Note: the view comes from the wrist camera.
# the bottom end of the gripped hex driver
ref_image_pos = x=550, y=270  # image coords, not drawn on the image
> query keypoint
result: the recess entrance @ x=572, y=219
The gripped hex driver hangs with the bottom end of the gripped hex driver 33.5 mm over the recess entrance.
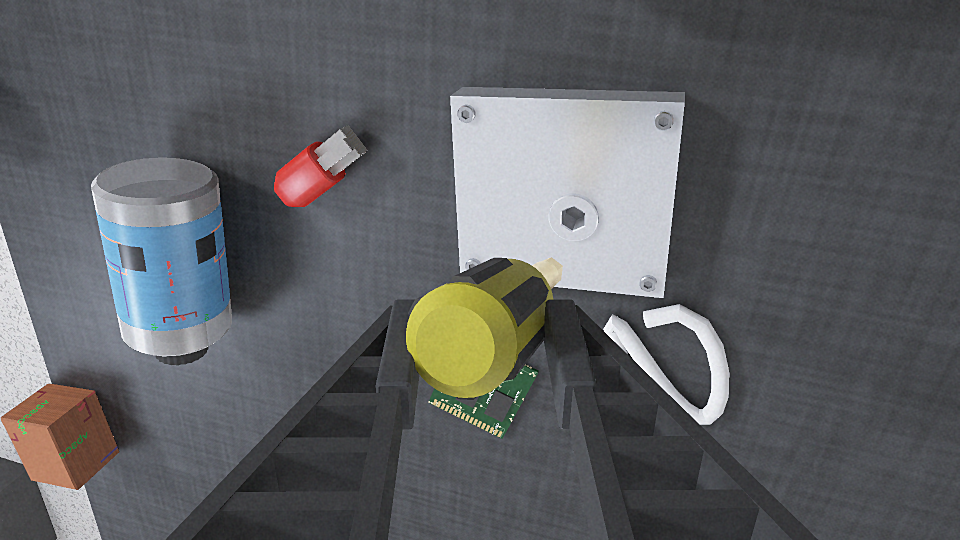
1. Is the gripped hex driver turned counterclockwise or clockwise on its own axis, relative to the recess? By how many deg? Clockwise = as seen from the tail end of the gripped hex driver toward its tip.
2° clockwise

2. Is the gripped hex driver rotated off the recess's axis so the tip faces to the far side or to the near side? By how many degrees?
18° to the far side

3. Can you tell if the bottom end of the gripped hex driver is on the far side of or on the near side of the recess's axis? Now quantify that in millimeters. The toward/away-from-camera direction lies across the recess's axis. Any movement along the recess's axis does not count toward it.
3 mm to the far side

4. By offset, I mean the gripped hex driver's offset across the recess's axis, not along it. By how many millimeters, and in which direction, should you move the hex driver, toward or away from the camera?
3 mm toward the camera

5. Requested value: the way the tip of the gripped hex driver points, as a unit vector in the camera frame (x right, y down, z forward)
[0.28, -0.14, 0.95]

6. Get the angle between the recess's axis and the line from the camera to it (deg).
24

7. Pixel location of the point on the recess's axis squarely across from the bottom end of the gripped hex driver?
x=555, y=263

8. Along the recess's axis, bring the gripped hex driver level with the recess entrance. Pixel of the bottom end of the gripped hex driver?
x=568, y=225

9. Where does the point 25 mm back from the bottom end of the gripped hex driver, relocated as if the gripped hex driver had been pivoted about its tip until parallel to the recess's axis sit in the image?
x=532, y=314

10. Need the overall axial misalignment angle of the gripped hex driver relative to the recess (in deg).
19
